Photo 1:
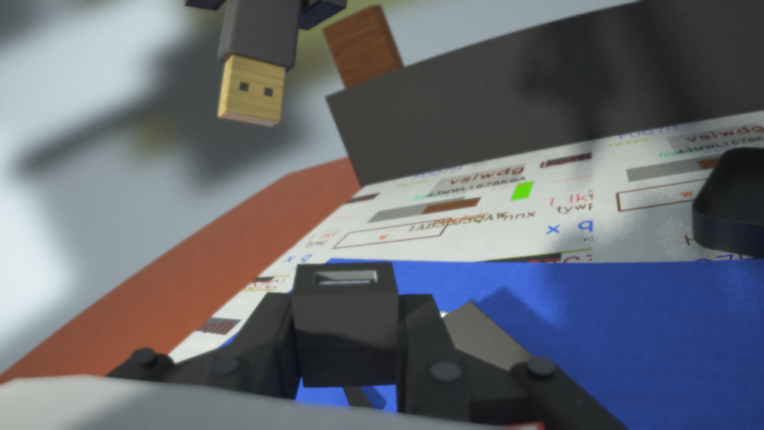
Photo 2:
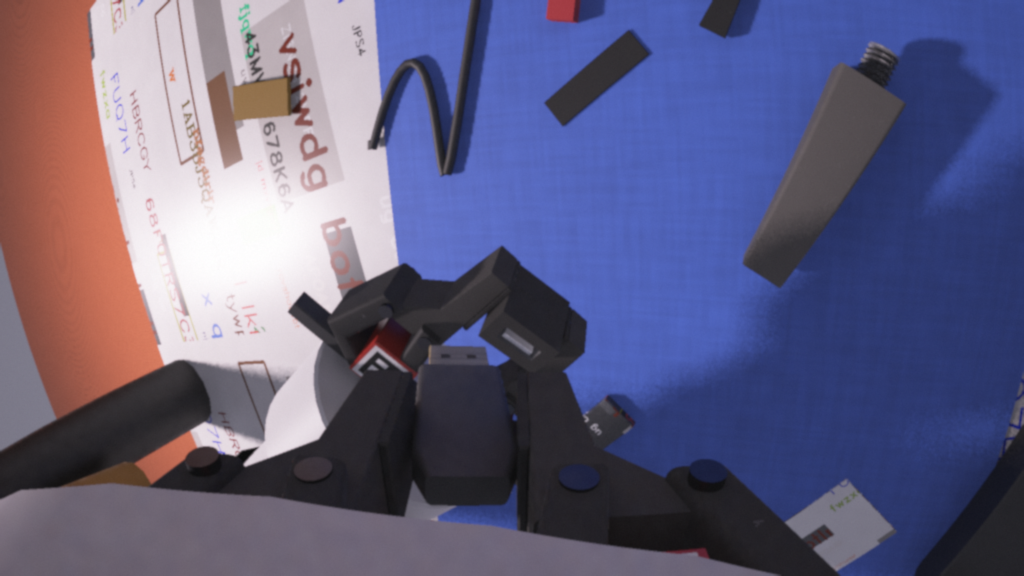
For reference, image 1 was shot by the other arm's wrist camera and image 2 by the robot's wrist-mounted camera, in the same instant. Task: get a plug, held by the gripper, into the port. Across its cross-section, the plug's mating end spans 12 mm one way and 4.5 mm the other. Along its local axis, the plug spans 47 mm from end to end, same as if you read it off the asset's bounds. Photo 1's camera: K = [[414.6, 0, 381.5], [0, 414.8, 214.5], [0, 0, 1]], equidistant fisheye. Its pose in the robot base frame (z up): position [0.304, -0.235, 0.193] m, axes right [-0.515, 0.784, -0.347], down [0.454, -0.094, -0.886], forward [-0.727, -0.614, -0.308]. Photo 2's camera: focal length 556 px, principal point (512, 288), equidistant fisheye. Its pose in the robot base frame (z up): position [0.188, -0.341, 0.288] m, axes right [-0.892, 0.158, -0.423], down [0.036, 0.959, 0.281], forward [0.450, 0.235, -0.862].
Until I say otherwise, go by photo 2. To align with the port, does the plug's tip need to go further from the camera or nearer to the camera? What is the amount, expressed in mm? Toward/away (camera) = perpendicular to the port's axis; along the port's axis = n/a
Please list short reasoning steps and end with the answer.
Photo 2: tip at (457, 355), port at (518, 344)
Photo 1: tip at (249, 119), port at (344, 277)
Let g be the gap along the axis, d the offset away from photo 2's camera, and s the offset to the right in photo 2
s ≈ -13.0 mm
In photo 2 it looks 6.0 mm out along the axis: 0.67 g + 0.74 d + 0.05 s = 6.0
In photo 1 it looks 31.1 mm out along the axis: 0.87 g - 0.47 d + 0.17 s = 31.1
Solving: g = 29.0 mm, d = -17.2 mm
Final answer: further, 17.2 mm
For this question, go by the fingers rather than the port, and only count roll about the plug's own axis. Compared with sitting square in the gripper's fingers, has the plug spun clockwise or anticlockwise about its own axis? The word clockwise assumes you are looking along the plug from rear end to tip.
clockwise
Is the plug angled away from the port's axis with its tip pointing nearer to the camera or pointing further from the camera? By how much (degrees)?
further, 23°
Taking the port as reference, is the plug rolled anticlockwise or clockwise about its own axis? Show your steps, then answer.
Across its tip, its midline runs from (429, 354) to (485, 355)
Matched to the port, that would run from (434, 340) to (479, 369)
So it's rolled about 34° anticlockwise
Final answer: anticlockwise
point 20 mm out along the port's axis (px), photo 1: (341, 177)
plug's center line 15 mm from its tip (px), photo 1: (257, 51)
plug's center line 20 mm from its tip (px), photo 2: (460, 399)
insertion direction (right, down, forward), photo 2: [0.20, -0.56, 0.80]
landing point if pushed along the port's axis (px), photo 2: (489, 280)
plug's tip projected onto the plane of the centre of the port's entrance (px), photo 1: (261, 252)
